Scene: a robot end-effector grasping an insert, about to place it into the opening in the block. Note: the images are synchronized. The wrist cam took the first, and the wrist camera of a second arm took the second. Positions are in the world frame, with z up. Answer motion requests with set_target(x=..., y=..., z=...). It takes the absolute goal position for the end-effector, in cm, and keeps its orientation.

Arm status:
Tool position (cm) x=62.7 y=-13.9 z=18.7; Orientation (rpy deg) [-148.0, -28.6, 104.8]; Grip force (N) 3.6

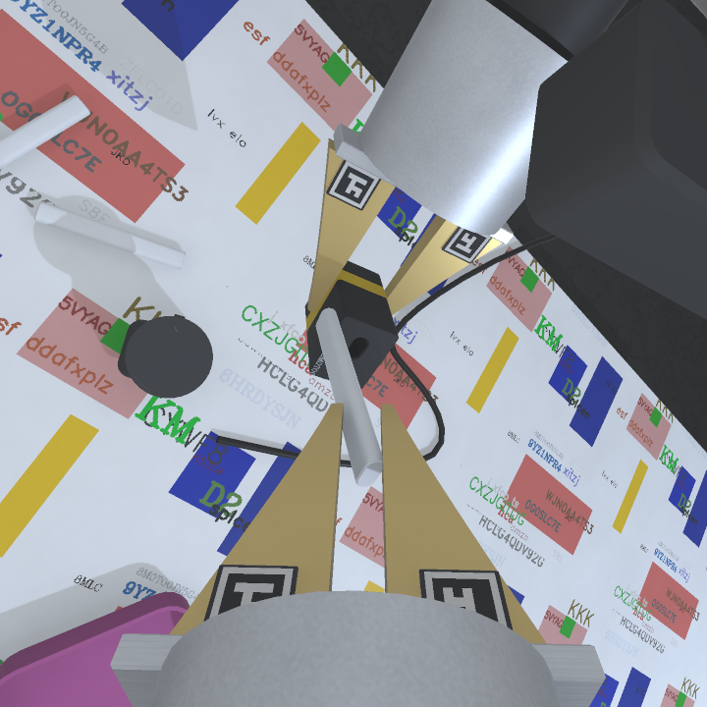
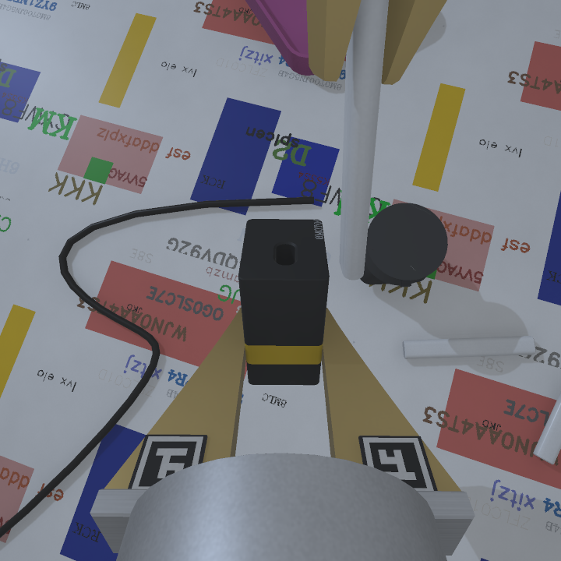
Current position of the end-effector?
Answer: x=62.7 y=-13.9 z=18.7
